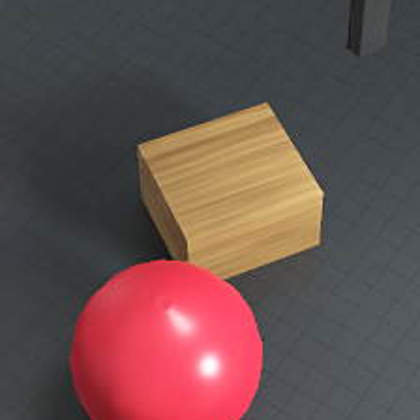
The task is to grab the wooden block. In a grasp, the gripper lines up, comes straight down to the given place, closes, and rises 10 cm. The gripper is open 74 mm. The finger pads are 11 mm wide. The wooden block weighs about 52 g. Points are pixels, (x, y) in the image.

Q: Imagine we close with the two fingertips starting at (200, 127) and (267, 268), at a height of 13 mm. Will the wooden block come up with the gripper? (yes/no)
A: yes
